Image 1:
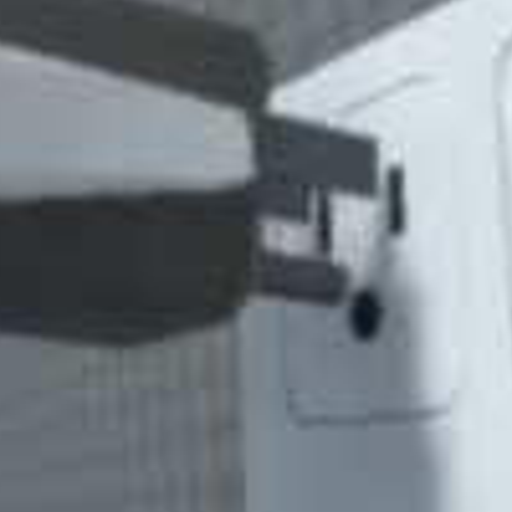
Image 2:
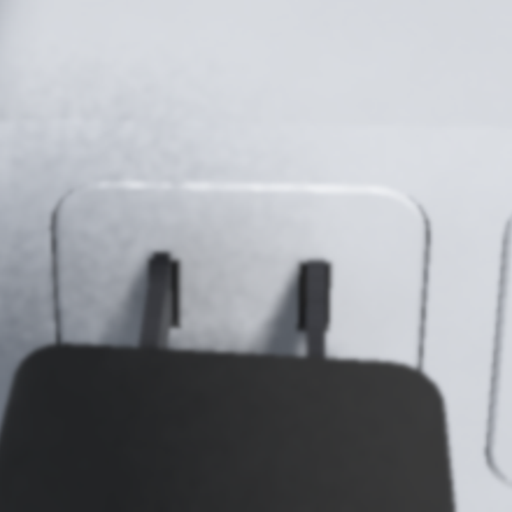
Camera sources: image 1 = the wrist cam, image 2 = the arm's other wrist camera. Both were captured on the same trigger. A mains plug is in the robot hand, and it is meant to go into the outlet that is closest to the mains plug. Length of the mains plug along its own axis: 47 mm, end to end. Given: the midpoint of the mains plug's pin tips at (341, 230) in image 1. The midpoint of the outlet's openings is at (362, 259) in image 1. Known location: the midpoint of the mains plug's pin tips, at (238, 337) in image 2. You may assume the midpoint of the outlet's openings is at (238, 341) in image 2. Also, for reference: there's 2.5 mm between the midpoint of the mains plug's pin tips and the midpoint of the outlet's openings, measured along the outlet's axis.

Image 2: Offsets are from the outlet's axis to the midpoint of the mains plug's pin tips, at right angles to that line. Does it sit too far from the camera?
No.
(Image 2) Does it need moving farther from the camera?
Yes.
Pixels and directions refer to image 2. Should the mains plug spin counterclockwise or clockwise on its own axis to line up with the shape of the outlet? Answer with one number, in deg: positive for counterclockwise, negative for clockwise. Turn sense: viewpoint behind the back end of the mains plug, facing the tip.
0
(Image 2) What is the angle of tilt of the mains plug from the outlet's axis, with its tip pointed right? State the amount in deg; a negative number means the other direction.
3
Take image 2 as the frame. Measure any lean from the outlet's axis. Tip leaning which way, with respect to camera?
Away from the camera.
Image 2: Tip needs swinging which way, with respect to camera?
Toward the camera.
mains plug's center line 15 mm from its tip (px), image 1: (214, 205)
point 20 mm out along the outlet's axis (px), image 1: (196, 248)
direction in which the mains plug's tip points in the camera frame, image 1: [0.89, 0.13, 0.43]
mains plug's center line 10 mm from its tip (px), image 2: (232, 423)
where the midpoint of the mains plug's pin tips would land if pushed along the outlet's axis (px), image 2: (238, 315)
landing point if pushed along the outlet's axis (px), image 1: (360, 232)
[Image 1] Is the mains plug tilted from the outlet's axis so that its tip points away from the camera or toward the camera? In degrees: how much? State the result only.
4° toward
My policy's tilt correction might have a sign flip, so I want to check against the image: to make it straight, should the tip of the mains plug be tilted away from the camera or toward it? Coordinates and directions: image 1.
The tip should be tilted away from the camera.
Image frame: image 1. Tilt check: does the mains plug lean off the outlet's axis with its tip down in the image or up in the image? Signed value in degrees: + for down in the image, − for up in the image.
5
